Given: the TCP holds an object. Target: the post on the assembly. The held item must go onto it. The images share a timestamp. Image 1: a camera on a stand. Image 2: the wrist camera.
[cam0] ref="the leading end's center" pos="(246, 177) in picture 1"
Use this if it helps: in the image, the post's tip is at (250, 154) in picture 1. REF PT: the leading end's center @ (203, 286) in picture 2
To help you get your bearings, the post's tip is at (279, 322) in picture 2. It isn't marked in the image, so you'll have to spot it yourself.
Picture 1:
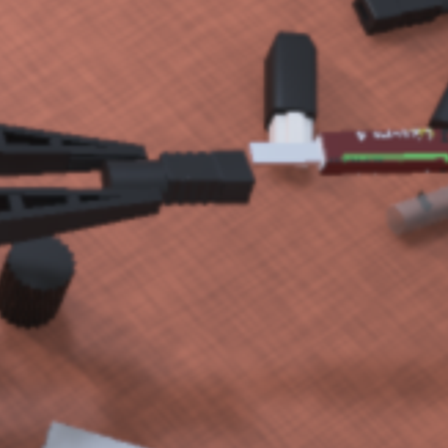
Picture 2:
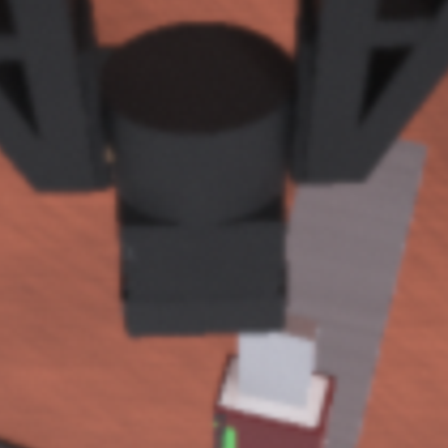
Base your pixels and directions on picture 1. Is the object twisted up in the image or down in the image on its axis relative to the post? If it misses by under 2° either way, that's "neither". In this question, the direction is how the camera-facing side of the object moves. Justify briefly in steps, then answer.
Across its leading end, its midline runs from (242, 190) to (250, 164)
Matched to the post, that would run from (241, 186) to (251, 167)
So it's rolled about 16° up in the image
Answer: up
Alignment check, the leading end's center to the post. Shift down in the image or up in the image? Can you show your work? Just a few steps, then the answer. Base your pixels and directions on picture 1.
Leading end at (246, 177), post at (250, 154)
Gap along the axis ≈ 2.3 mm
Pushed straight on, it lands at (254, 177)
Its miss has a component of 22.3 px down in the image
Scale that way ≈ 3.51 px/mm
Offset = 22.3 / 3.51 = 6.4 mm
Answer: up
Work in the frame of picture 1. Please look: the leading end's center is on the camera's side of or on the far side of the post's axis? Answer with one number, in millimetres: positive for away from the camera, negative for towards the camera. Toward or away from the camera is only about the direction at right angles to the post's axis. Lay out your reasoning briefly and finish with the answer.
Picture 1: leading end at (246, 177), post at (250, 154)
Picture 2: leading end at (203, 286), post at (279, 322)
Let g be the gap along the axis, d the offset away from picture 1's camera, and s the offset downward in picture 1
s ≈ 6.3 mm
In picture 1 it looks 1.0 mm out along the axis: 0.94 g + 0.33 d = 1.0
In picture 2 it looks -6.9 mm across the axis (right is positive): 0.7 d - 0.71 s = -6.9
Solving: g = 2.3 mm, d = -3.5 mm
Answer: -3.5
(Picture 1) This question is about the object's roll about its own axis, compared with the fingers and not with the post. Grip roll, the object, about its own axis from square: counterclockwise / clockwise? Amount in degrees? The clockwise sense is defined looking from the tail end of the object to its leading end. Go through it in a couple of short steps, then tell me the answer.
Across its leading end, its midline runs from (242, 190) to (250, 164)
Square in the fingers, that would run from (242, 190) to (250, 164)
So it's rolled about 0°
Answer: 0°
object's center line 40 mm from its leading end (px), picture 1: (110, 179)
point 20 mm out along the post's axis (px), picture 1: (183, 156)
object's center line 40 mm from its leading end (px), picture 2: (197, 85)
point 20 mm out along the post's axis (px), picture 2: (285, 237)
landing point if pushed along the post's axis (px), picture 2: (203, 295)
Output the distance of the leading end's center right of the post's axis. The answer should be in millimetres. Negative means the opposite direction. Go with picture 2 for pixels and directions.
-6.7
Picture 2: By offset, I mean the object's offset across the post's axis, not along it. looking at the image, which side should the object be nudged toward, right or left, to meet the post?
right
